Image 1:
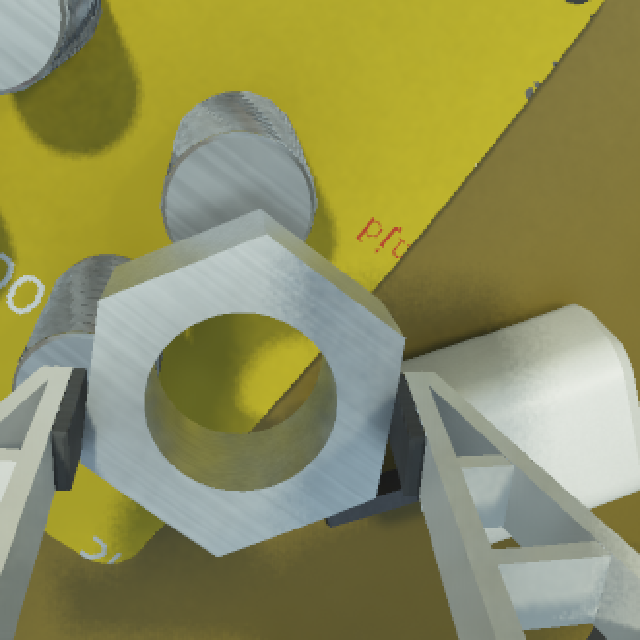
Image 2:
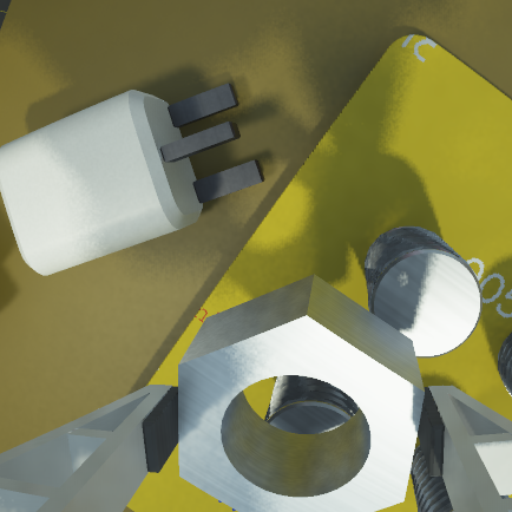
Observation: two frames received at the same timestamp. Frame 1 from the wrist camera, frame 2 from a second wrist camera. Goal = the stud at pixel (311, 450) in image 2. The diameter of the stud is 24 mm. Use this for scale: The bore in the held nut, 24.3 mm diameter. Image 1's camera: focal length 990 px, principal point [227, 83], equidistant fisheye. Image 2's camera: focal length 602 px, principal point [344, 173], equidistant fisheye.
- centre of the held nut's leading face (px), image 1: [238, 357]
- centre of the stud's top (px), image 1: [238, 208]
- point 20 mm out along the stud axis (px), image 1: [240, 249]
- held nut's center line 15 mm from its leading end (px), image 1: [240, 390]
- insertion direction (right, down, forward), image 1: [0.00, -0.14, 0.99]
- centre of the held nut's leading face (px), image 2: [303, 382]
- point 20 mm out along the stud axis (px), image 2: [305, 498]
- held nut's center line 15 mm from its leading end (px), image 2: [297, 422]
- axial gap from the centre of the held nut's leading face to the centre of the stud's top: 9.4 mm
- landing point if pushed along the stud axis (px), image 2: [307, 365]
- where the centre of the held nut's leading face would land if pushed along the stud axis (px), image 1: [237, 332]
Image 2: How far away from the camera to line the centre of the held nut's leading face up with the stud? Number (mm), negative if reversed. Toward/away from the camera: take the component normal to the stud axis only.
+19.7
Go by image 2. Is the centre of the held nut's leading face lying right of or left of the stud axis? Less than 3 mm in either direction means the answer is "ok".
left
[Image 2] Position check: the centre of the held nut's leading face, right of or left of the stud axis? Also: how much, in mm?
3.6 mm left
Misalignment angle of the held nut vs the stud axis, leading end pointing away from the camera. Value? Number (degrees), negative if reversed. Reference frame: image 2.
-6
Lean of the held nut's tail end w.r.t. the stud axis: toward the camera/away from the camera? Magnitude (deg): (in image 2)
6° away
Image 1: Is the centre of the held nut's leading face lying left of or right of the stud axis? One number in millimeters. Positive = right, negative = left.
-0.7
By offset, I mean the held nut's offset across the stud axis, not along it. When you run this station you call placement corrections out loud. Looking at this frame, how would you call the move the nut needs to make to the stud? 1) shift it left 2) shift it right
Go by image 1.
2
